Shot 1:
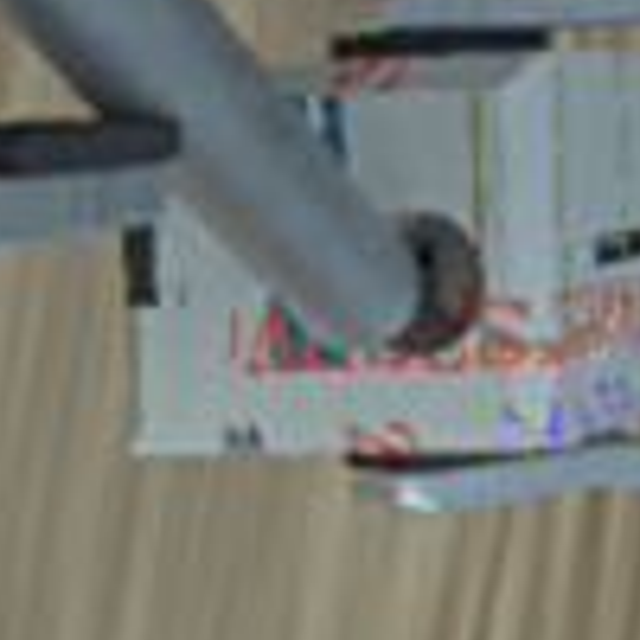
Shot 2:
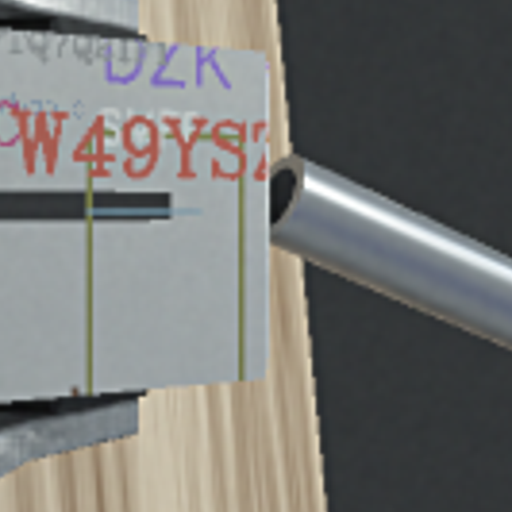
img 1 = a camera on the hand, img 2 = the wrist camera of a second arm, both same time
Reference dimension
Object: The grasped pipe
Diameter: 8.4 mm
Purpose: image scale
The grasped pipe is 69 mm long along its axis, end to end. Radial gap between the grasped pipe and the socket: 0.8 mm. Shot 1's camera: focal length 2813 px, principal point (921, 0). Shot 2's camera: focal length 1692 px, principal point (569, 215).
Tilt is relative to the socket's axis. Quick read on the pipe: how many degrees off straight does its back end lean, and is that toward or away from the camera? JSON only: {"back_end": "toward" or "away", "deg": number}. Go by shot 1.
{"back_end": "toward", "deg": 11}
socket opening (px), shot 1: (416, 283)
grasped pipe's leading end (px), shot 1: (357, 289)
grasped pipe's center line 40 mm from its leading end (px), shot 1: (156, 60)
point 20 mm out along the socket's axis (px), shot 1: (291, 308)
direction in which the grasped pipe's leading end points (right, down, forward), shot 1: [0.08, 0.39, 0.92]
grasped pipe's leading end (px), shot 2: (276, 196)
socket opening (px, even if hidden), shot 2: (223, 194)
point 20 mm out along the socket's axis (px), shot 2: (397, 196)
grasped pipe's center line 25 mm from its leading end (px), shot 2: (483, 291)
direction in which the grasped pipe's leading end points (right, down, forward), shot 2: [-0.72, -0.37, -0.59]
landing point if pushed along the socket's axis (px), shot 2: (214, 196)
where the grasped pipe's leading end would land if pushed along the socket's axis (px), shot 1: (397, 281)
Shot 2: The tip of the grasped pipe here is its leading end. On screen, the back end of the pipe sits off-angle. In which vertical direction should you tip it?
Up
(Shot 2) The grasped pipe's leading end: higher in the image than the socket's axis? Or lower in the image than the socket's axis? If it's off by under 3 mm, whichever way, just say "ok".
ok
